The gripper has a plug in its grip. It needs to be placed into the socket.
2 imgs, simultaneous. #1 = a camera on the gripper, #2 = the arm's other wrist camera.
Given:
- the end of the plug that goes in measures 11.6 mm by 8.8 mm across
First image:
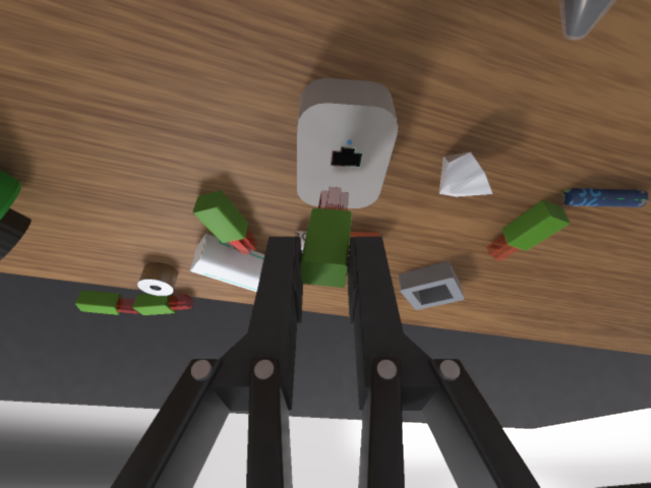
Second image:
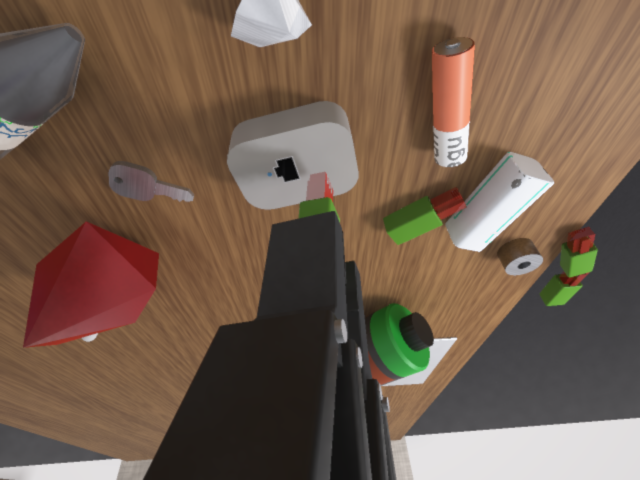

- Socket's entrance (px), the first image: (346, 159)
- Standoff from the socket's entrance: 8.7 mm
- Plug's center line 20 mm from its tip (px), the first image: (330, 229)
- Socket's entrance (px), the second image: (288, 169)
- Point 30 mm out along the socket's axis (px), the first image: (349, 214)
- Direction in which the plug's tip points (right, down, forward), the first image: [0.11, -0.71, 0.70]
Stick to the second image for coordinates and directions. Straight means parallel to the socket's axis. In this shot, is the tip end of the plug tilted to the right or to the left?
It's tilted to the right.
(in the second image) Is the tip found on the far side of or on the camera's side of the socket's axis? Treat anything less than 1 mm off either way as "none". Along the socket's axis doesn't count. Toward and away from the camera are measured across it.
none
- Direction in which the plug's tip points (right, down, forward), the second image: [0.04, -0.84, 0.54]
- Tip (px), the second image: (322, 182)
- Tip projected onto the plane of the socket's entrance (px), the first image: (334, 183)
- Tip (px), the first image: (335, 197)
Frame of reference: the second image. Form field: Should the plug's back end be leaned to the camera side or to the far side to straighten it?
The back end should be leaned 8.3° to the camera side.
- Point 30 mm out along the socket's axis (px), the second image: (288, 219)
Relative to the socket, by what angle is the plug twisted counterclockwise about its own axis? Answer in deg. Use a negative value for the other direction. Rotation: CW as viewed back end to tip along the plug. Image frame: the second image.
4.3
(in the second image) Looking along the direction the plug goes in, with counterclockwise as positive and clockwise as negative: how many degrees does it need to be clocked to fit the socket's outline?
-4.3°
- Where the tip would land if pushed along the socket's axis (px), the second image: (320, 169)
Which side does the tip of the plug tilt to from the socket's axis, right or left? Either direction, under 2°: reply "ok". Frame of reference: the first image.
Right
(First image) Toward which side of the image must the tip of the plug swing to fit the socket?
Left
